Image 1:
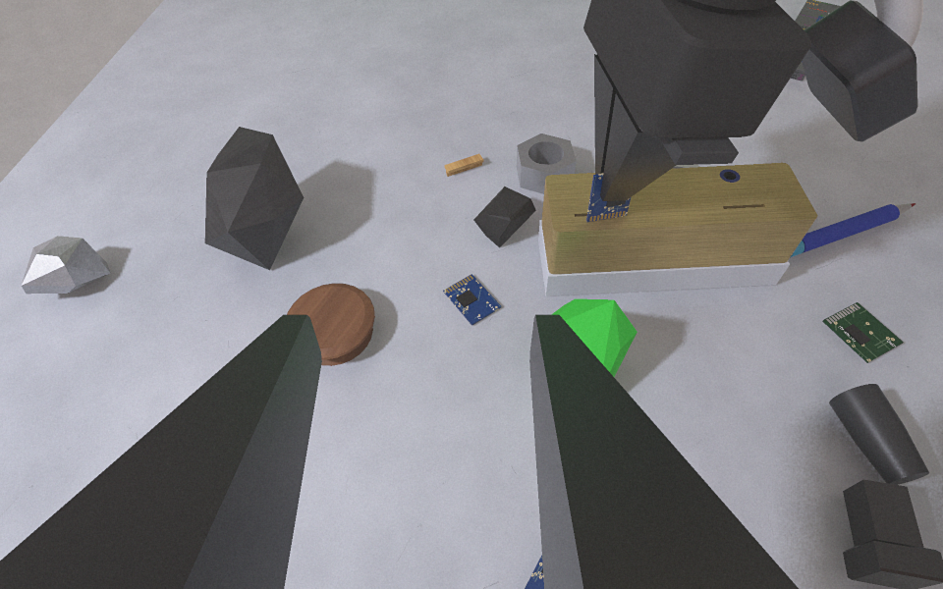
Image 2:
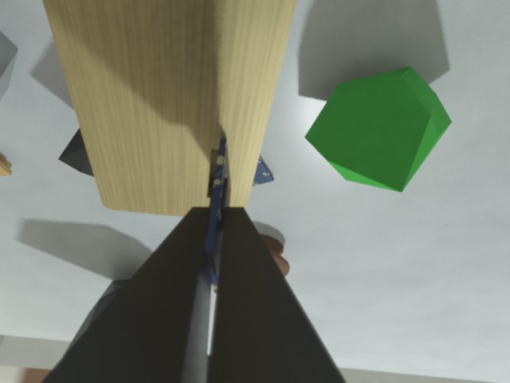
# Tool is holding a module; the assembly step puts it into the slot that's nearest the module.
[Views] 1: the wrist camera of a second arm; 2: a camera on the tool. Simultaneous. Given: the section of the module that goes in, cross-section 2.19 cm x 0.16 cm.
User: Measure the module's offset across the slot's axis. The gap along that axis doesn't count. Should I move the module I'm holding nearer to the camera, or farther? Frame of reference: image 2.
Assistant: I should move it farther.

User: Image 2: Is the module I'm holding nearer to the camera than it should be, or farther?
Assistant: It's nearer than it should be.

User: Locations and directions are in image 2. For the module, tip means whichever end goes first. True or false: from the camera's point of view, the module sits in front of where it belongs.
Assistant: True

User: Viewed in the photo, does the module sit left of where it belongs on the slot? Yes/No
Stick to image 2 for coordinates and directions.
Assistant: No

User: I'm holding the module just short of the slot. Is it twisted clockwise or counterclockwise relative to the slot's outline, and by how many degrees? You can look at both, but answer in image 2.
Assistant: Counterclockwise, 9 degrees.

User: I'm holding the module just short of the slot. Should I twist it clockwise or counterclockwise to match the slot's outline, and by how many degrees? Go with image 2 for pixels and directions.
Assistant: Clockwise, 9 degrees.

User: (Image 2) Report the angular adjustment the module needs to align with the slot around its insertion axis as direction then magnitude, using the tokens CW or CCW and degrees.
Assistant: CW 9
